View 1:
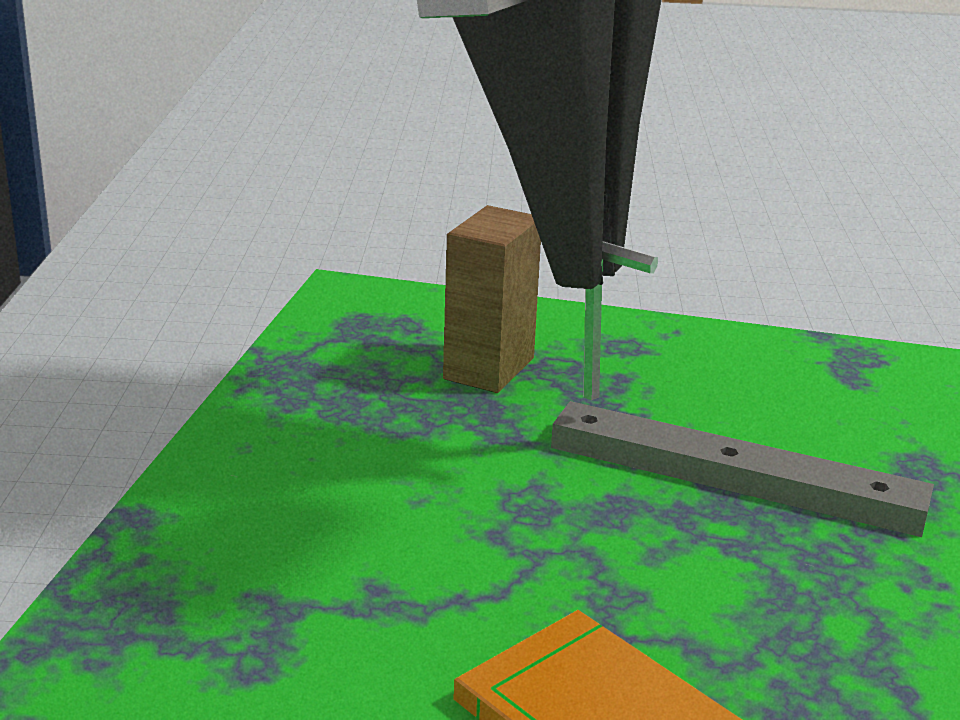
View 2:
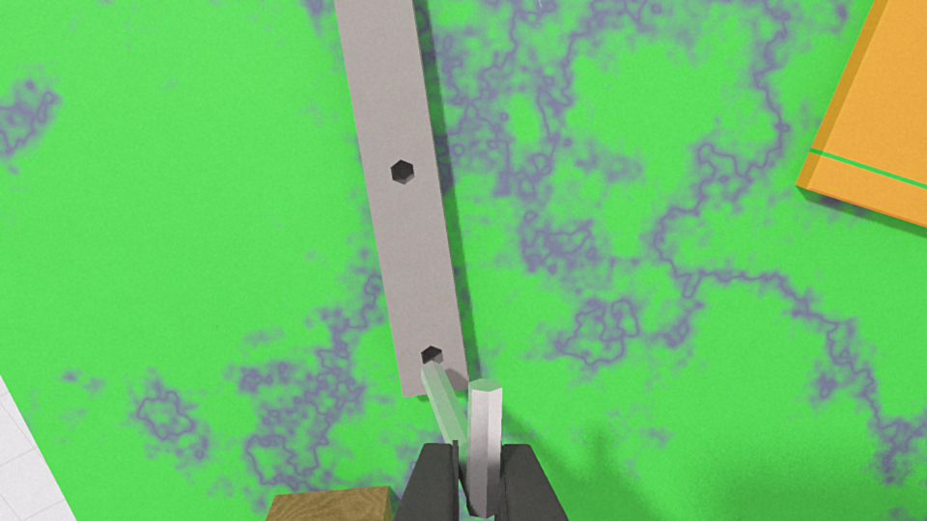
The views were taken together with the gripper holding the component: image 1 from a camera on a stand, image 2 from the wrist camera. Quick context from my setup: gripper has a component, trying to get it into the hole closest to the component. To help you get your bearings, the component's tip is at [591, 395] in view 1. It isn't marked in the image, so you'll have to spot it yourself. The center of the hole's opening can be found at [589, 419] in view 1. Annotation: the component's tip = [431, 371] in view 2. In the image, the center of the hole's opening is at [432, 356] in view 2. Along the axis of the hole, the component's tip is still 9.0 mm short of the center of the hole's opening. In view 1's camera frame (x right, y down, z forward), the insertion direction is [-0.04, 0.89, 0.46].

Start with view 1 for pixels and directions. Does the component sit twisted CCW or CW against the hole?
It sits twisted 9° CW.

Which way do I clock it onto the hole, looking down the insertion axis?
Counterclockwise

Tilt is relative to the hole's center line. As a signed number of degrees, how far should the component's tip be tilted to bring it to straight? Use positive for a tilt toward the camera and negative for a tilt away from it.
+10°

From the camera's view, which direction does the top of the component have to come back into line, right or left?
Right

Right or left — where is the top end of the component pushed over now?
It is pushed over to the left.

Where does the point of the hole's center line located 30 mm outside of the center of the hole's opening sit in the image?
[596, 337]

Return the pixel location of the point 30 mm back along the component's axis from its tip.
[592, 320]

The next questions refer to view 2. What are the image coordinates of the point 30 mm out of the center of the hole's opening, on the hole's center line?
[428, 410]

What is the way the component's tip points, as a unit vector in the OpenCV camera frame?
[-0.19, -0.23, 0.95]

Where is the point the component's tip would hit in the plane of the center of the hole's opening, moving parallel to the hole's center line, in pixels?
[432, 356]

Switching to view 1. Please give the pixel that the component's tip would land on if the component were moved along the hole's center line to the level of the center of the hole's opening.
[589, 419]

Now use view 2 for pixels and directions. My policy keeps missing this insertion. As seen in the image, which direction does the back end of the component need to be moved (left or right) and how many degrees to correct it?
Left, 10 degrees

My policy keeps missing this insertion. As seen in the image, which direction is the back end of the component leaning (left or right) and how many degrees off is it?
Right, 10 degrees
